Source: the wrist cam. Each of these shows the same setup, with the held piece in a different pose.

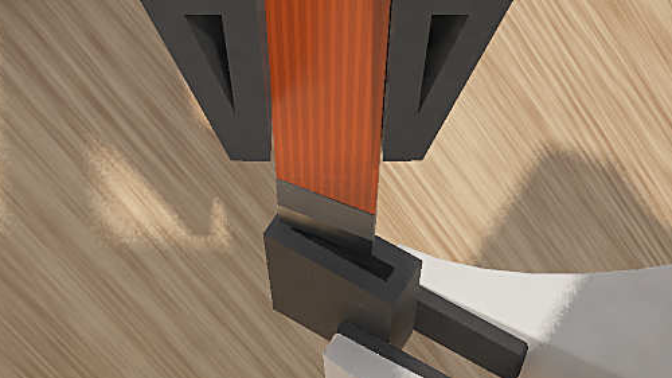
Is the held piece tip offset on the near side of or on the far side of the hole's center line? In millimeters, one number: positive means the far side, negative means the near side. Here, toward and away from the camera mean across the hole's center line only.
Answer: 1.3
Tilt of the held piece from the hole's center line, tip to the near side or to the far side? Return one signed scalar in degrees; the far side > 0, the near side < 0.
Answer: -2
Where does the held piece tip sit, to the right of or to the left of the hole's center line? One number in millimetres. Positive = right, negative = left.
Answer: -2.1
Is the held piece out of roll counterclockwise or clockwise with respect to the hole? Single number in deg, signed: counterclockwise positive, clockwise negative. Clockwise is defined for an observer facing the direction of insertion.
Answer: 8
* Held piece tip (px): [326, 236]

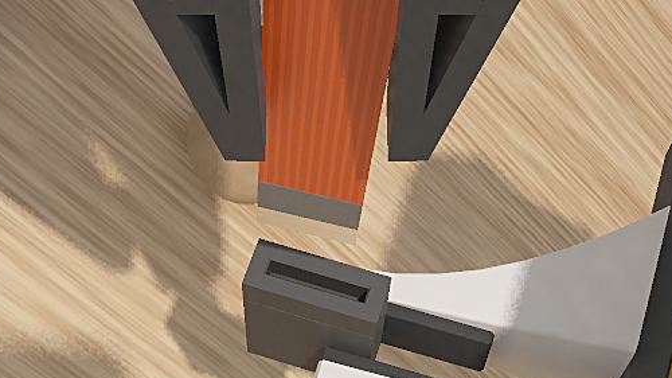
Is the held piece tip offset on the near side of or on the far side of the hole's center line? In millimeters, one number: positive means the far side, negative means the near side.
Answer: 0.4
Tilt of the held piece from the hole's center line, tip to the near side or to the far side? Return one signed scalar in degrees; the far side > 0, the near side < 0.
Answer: 1
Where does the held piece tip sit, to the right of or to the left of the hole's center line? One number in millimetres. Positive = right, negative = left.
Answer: -1.7
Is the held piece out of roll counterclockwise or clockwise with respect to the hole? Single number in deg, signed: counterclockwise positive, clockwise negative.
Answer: 5
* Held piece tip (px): [306, 230]

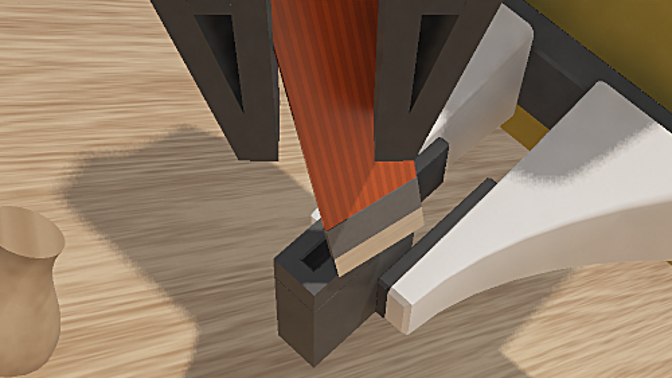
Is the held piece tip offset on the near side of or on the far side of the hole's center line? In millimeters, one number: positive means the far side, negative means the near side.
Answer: -3.5
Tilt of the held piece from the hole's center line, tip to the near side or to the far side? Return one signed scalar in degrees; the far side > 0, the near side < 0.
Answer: -5
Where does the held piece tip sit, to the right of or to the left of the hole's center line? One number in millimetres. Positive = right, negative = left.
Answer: 4.4
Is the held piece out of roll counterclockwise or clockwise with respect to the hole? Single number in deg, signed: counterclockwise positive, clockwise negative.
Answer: -13
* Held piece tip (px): [380, 248]

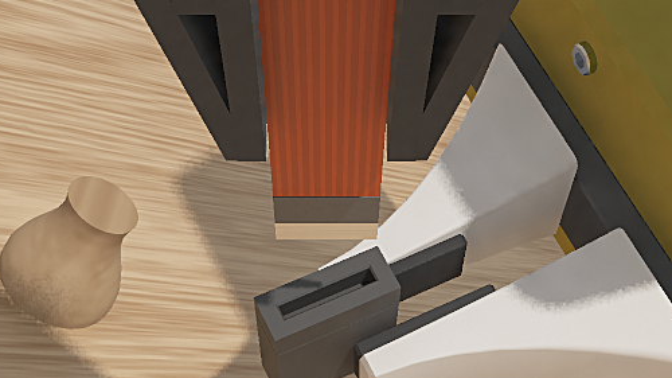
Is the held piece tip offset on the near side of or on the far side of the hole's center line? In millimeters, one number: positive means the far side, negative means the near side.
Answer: -0.2
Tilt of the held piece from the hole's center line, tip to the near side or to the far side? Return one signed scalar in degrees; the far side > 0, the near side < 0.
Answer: 0
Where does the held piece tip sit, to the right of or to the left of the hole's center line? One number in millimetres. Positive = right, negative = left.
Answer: -0.1
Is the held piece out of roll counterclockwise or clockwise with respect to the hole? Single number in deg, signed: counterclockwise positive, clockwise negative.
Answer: -25
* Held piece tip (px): [326, 236]

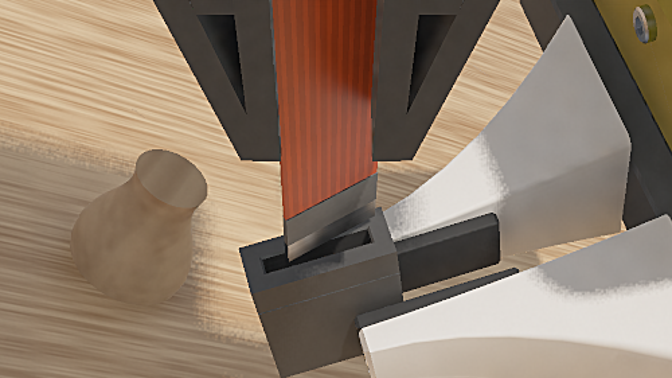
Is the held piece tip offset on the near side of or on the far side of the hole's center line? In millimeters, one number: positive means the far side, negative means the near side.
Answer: 0.2
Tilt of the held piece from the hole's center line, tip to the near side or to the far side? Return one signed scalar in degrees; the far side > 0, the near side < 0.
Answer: 6
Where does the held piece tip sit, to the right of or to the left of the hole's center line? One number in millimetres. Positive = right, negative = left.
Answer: 2.1
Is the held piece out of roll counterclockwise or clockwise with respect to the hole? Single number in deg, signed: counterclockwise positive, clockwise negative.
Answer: 17
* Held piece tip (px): [330, 236]
